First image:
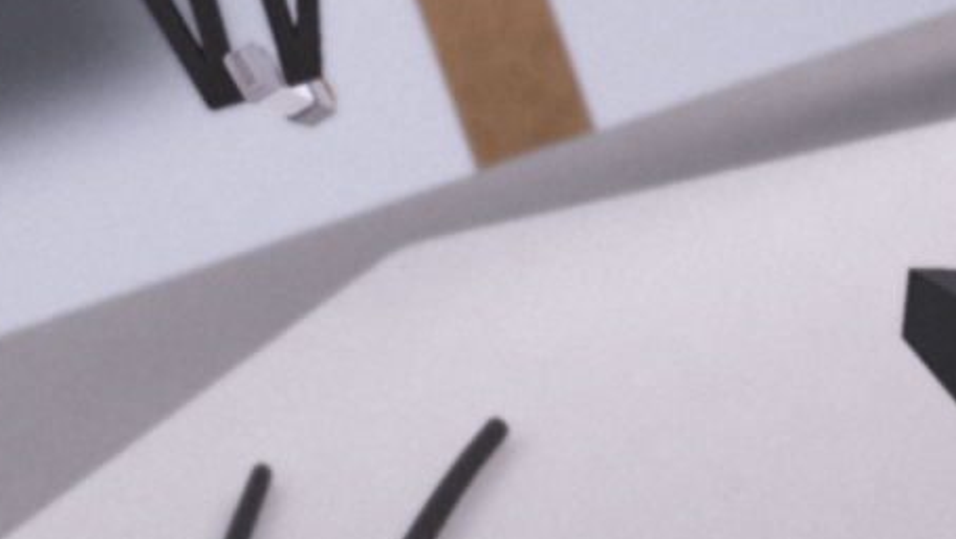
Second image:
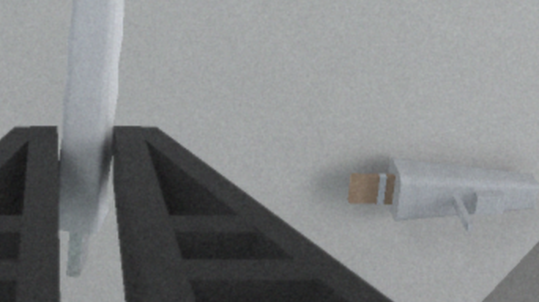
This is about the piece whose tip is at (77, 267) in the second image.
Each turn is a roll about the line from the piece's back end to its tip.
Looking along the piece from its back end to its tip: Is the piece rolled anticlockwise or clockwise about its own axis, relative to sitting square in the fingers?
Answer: clockwise
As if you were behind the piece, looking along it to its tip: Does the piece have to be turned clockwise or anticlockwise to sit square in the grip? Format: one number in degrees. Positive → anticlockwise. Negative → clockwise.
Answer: 13
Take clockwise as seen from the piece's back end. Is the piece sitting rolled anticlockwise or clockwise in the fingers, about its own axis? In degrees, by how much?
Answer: clockwise, 13°
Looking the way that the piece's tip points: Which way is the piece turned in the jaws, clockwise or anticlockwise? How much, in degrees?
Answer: clockwise, 13°
